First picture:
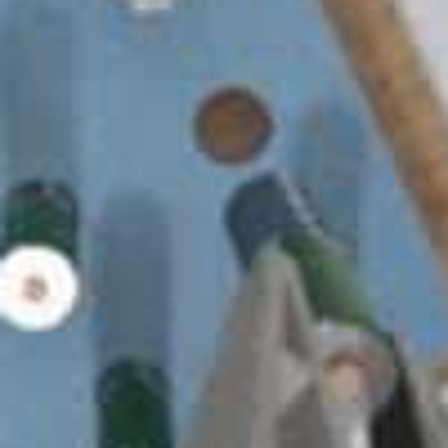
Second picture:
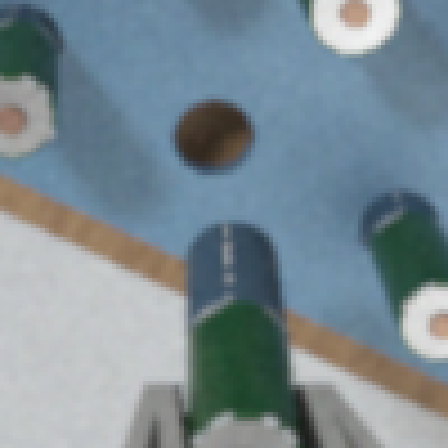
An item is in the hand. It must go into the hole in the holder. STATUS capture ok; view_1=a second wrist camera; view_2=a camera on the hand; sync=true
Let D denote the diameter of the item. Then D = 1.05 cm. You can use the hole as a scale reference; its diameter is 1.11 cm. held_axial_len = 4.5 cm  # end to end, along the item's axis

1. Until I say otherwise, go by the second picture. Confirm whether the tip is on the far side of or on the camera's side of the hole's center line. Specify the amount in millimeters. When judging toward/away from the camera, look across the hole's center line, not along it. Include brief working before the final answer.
The second picture: tip at (231, 262), hole at (214, 137)
The first picture: tip at (269, 216), hole at (232, 126)
Let g be the gap along the axis, d the offset away from the second picture's camera, and s the offset to the right in the second picture
s ≈ -0.8 mm
In the second picture it looks 14.2 mm out along the axis: 0.35 g + 0.94 d = 14.2
In the first picture it looks 11.0 mm out along the axis: 0.25 g - 0.68 d - 0.69 s = 11.0
Solving: g = 41.2 mm, d = -0.2 mm
=> camera's side, 0.2 mm
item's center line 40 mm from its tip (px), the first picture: (334, 357)
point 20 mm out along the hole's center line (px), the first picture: (246, 163)
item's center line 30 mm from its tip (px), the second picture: (240, 390)
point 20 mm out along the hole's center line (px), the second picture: (225, 192)
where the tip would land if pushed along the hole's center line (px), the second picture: (207, 137)
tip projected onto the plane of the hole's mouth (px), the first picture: (237, 130)

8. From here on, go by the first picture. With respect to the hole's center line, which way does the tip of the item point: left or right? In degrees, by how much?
left, 2°
